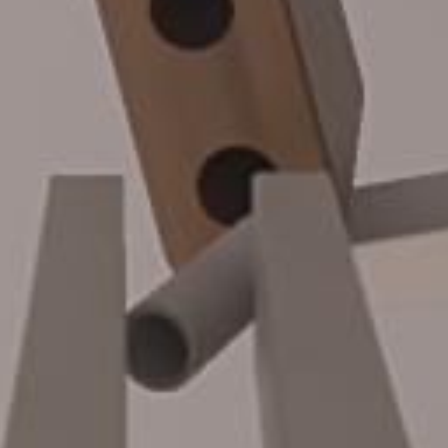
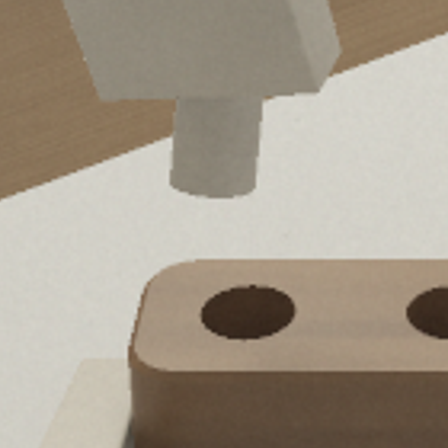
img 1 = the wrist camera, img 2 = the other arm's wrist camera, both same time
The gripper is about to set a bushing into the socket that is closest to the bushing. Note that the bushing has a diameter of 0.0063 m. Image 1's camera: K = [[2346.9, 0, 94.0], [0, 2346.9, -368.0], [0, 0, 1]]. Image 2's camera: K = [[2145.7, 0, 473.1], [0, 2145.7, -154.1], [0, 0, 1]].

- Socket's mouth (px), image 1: (239, 187)
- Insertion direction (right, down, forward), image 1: [0.15, -0.08, 0.99]
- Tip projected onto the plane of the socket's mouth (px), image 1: (277, 201)
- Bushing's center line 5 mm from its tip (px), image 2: (218, 118)

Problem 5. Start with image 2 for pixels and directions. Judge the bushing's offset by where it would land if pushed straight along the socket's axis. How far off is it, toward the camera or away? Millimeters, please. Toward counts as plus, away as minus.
+3 mm

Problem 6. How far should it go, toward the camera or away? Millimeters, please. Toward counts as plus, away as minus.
-3 mm

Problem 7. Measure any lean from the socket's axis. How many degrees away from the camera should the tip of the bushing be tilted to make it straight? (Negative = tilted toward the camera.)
12.3°

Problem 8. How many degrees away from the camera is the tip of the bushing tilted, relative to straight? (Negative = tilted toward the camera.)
-12.3°
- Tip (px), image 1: (266, 253)

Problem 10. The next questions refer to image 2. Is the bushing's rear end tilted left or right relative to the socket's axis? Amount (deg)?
Right, 7.5 deg
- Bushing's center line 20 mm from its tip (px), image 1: (176, 330)
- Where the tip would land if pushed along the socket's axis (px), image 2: (220, 334)
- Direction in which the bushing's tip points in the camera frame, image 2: [-0.10, 0.98, 0.15]
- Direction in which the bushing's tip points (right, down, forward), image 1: [0.39, -0.03, 0.92]
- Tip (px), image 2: (212, 184)

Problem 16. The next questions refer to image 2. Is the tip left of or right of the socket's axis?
Left

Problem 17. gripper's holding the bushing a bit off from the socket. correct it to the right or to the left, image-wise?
to the right
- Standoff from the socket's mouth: 13 mm
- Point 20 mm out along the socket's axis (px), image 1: (216, 268)
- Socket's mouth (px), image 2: (248, 312)
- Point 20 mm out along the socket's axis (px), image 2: (237, 81)

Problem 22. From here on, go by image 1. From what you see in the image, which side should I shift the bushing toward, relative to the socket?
The left

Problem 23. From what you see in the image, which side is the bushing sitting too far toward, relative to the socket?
The right

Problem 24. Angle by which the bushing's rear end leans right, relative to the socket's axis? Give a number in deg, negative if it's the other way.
-14.4
